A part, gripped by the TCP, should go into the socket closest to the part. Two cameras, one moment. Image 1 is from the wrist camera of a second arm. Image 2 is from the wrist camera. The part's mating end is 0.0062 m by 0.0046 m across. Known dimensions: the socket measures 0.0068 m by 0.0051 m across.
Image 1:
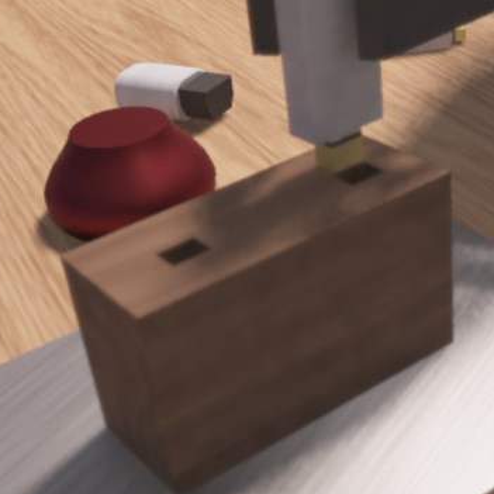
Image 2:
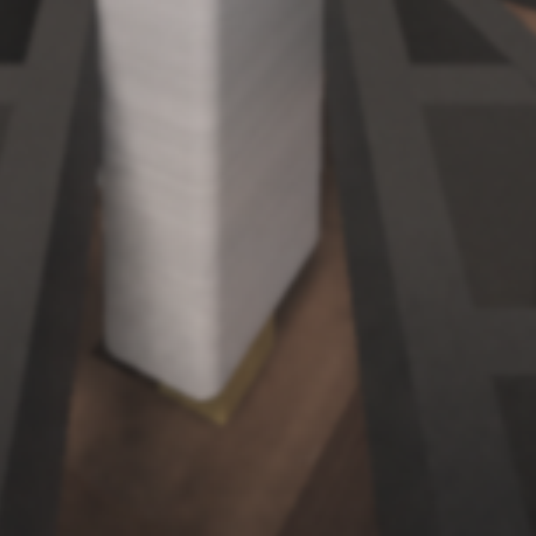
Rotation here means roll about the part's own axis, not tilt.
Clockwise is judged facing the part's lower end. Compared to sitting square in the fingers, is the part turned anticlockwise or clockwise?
anticlockwise

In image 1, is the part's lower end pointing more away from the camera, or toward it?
away

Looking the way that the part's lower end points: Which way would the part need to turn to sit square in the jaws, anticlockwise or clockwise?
anticlockwise
